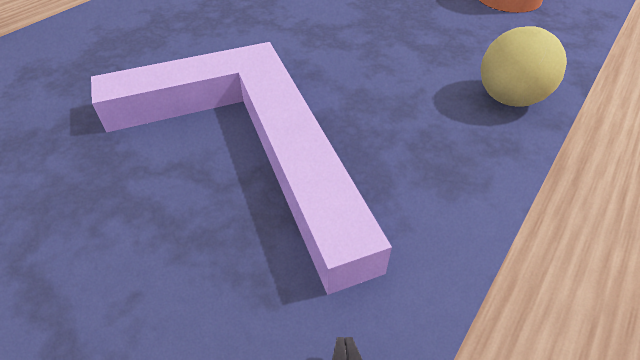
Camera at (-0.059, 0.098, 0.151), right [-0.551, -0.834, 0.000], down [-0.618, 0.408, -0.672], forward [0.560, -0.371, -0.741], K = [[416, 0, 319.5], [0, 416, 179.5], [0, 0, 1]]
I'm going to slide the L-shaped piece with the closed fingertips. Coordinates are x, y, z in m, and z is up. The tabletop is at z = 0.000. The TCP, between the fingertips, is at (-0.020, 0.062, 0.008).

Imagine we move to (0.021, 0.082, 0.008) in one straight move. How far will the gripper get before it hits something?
All the way

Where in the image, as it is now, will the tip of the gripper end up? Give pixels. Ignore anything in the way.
(239, 287)

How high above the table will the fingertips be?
0.008 m
